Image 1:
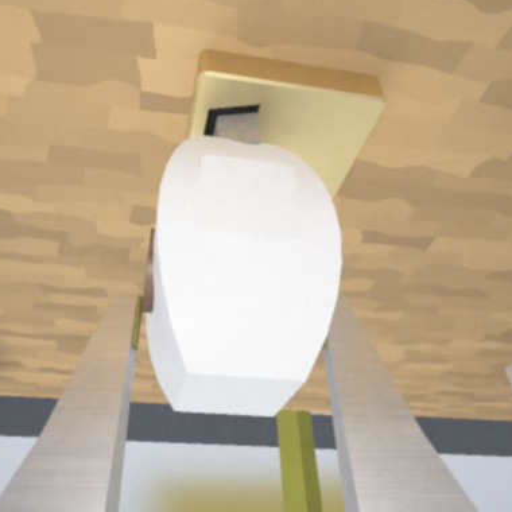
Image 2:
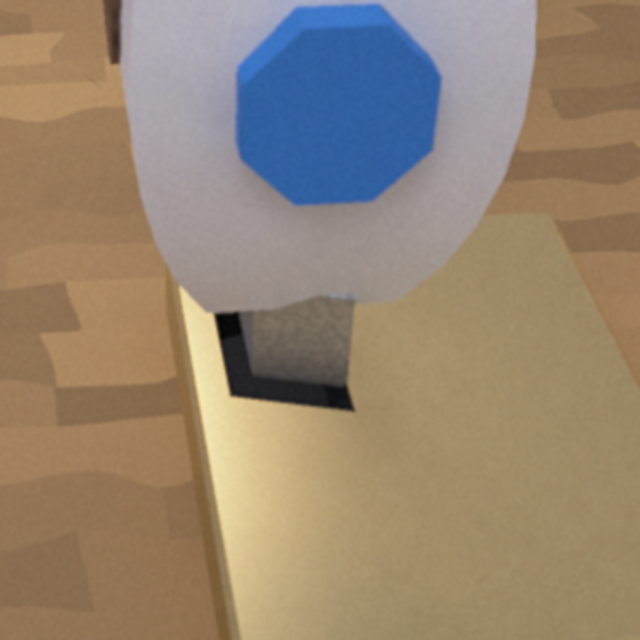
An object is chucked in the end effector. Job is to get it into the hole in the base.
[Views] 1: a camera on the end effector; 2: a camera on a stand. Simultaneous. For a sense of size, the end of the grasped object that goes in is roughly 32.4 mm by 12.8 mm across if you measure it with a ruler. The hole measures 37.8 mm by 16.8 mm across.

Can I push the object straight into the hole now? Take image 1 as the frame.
Yes. It's lined up and straight, so push it straight in.
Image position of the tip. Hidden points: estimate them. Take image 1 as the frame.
(229, 143)
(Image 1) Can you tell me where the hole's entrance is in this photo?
(225, 142)
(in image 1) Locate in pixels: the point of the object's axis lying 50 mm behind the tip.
(231, 262)
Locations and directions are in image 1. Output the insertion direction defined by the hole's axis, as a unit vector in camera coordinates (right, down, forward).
[0.00, -0.75, 0.66]
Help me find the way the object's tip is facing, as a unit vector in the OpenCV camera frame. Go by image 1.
[0.00, -0.74, 0.67]
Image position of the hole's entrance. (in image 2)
(274, 331)
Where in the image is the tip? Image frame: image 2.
(283, 322)
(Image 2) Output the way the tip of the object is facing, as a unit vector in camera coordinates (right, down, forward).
[-0.03, 0.75, 0.67]
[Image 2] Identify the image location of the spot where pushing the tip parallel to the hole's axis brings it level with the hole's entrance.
(282, 328)
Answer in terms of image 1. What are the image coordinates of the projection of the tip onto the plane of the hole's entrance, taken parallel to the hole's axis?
(229, 141)
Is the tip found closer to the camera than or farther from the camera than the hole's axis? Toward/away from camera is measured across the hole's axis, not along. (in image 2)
farther
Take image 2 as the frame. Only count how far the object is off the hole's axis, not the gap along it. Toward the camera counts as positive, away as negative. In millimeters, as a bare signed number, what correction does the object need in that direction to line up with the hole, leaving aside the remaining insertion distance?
0.8
